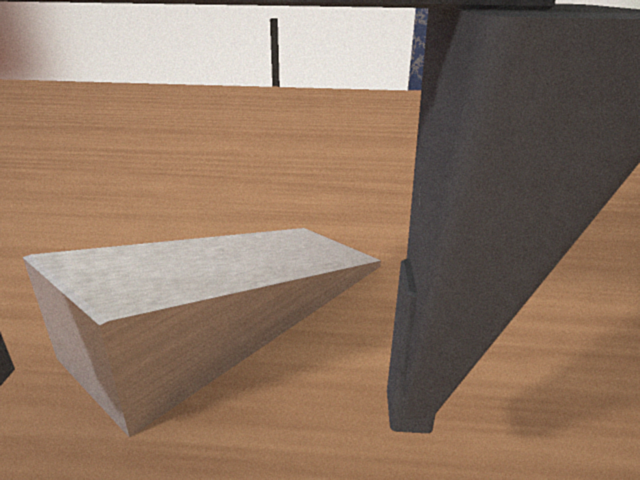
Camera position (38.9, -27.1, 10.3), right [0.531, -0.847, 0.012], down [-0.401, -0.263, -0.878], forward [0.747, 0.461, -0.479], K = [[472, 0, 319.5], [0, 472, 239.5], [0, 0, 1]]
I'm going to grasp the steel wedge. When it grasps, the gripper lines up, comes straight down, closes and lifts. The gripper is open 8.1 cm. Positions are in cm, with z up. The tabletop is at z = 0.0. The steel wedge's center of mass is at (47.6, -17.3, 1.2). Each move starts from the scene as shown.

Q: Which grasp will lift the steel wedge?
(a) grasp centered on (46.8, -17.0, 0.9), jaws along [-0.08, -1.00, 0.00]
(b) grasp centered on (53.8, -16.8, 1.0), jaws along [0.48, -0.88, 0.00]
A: (a)
